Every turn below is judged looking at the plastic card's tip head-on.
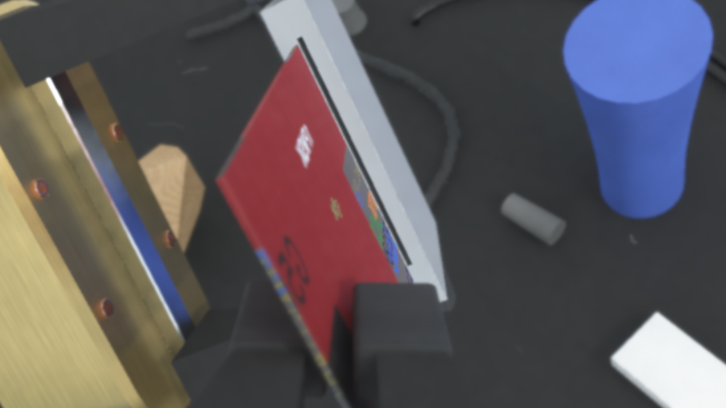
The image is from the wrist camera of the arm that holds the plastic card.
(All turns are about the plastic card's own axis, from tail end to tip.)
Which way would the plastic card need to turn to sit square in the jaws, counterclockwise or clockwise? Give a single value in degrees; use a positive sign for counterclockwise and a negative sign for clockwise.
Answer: 27
